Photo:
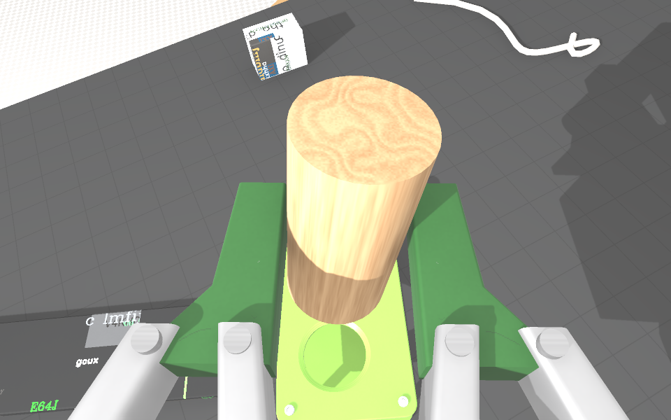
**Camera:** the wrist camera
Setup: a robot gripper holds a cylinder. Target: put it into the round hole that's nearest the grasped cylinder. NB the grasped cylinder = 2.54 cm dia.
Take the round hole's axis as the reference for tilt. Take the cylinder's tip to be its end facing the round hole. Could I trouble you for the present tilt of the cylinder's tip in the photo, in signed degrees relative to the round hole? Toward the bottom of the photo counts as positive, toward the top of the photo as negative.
+5°
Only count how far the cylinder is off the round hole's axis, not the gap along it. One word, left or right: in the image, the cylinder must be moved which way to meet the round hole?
left
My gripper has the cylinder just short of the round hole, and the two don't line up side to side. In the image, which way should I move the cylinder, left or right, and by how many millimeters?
Left, 7 mm
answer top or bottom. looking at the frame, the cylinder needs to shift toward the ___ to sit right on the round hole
top
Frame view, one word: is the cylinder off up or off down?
down
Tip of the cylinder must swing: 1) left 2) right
2
